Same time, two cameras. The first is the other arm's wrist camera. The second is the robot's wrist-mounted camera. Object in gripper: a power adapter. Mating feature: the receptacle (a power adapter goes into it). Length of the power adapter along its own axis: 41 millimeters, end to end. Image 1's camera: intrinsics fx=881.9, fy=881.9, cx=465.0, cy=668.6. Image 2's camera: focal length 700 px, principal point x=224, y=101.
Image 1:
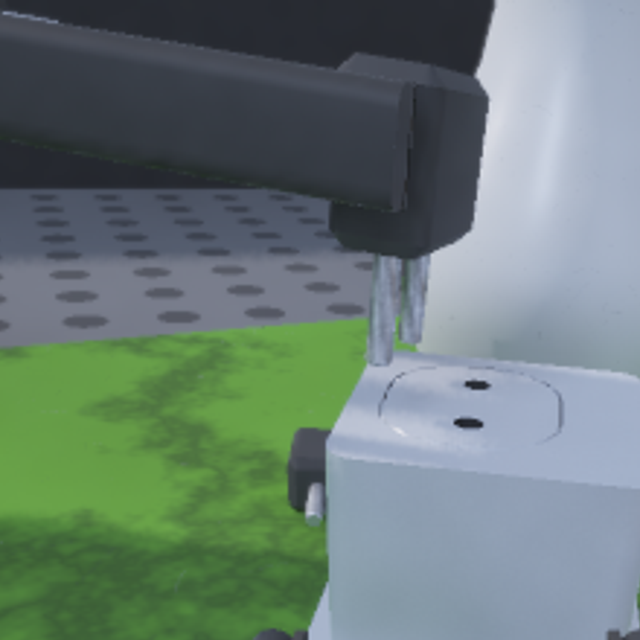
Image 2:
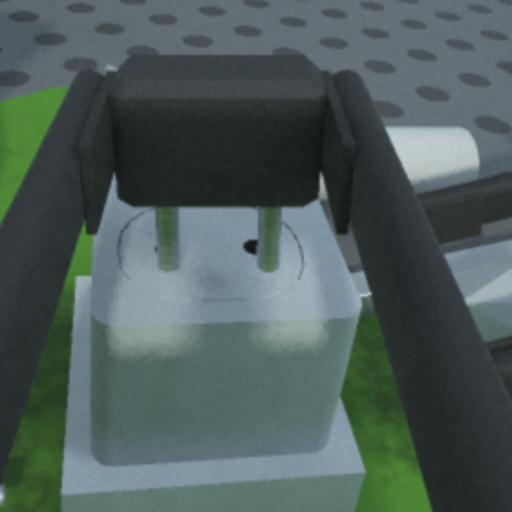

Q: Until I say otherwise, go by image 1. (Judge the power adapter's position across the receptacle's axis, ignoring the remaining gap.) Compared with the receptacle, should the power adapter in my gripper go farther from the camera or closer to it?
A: It should go closer to the camera.
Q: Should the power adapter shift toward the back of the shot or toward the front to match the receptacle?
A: Toward the front
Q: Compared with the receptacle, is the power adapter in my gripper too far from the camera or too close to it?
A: It's too far from the camera.
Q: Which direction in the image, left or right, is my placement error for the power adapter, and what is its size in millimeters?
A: Left, 14.2 mm
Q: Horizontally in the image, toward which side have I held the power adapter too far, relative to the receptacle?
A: The left.
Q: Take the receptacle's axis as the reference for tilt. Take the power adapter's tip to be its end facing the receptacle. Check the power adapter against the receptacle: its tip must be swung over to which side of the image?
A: Right
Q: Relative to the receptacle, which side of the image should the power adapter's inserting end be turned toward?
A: Right
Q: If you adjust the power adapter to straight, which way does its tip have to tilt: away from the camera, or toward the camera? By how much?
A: Away from the camera, 4 degrees
